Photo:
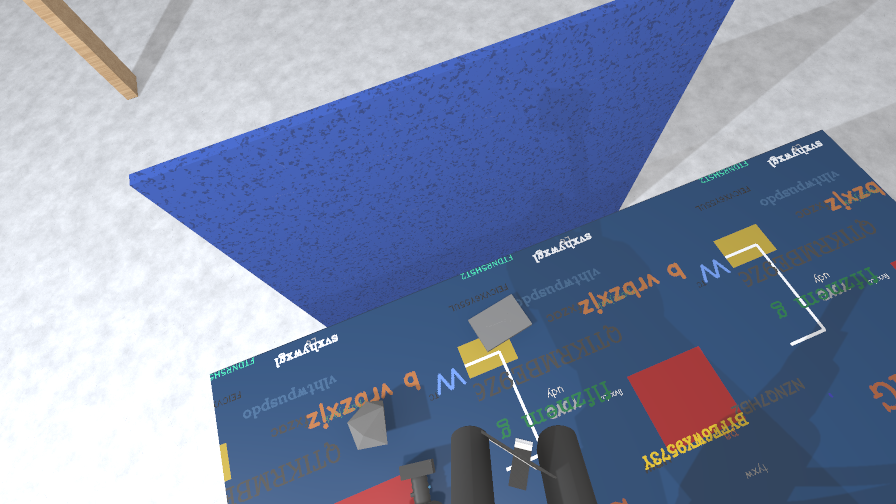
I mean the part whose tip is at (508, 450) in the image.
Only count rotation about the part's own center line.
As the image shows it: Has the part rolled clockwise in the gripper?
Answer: Yes
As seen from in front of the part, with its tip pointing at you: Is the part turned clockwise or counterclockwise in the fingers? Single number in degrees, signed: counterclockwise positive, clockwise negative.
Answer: 31
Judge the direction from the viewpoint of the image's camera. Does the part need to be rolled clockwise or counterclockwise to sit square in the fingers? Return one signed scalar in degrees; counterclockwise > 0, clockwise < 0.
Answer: 31
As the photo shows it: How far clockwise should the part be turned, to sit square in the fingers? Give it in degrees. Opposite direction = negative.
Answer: -31
